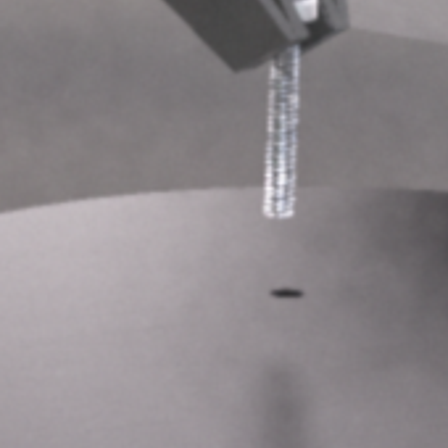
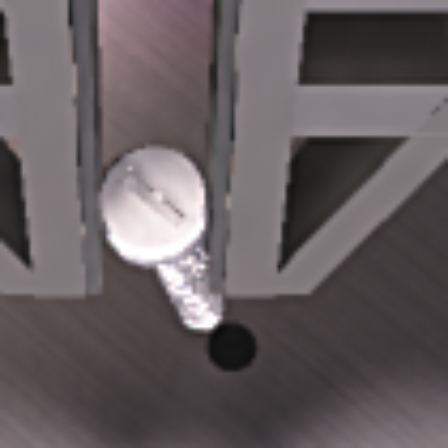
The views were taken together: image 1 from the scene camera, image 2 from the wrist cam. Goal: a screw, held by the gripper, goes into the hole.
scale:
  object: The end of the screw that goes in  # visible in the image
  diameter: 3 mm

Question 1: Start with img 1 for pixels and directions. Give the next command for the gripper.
Swing the screw's upper end 5.1 degrees away from the camera, pivoting on its lower end. Shift the screw 1.2 mm right and 1.6 mm away from the camera. Then push it straight in.
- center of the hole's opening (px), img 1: (287, 293)
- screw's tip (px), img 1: (278, 214)
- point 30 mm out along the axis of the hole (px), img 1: (297, 16)
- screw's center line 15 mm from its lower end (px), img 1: (284, 77)
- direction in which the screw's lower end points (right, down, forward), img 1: [0.03, 0.92, 0.40]
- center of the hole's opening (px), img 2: (232, 347)
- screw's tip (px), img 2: (202, 308)
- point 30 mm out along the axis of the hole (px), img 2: (230, 204)
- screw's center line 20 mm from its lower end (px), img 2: (162, 220)
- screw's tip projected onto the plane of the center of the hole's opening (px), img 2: (205, 341)
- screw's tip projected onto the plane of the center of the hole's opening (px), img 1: (275, 297)

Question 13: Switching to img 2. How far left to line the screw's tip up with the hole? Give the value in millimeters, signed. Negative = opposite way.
-2.0
